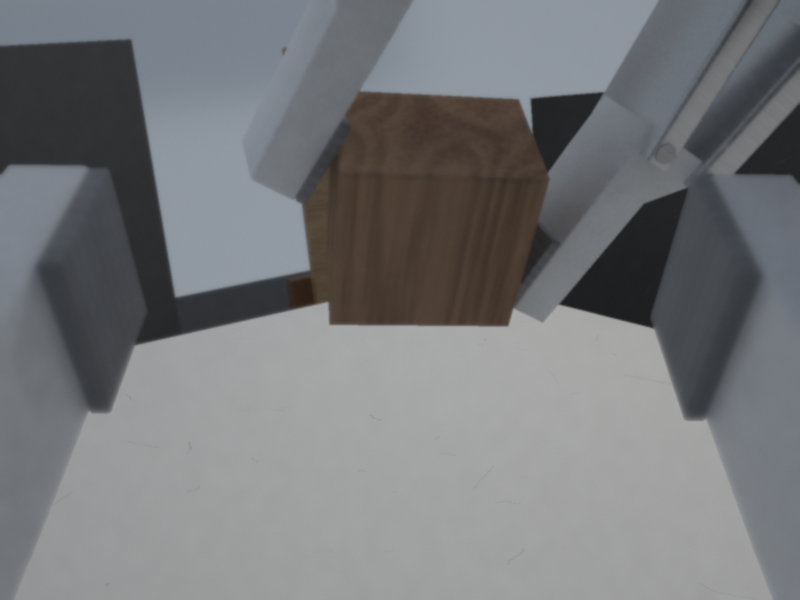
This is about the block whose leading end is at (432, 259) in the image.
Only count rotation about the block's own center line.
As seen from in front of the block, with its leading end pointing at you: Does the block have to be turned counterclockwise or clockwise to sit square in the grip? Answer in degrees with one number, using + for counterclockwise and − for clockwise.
-29.7
